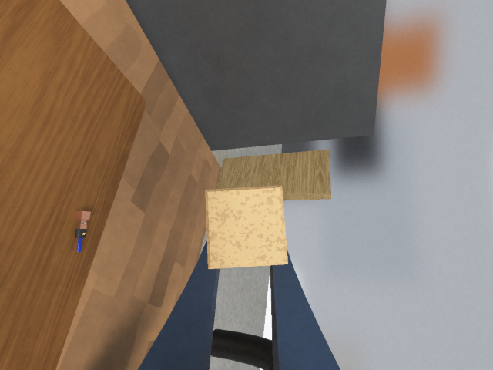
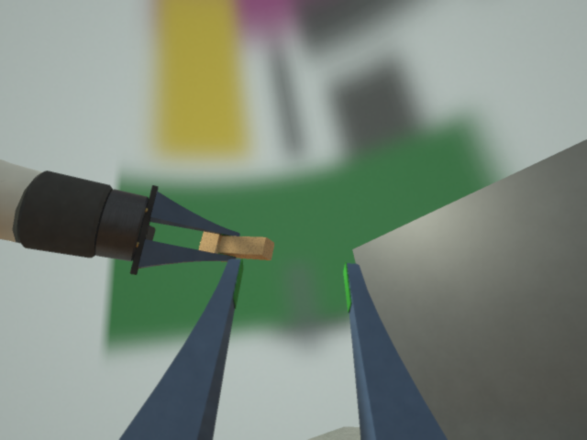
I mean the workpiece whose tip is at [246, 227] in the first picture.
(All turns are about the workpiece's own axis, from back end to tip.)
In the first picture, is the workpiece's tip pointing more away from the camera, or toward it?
Away
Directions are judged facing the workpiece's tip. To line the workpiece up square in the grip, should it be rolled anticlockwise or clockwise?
Anticlockwise
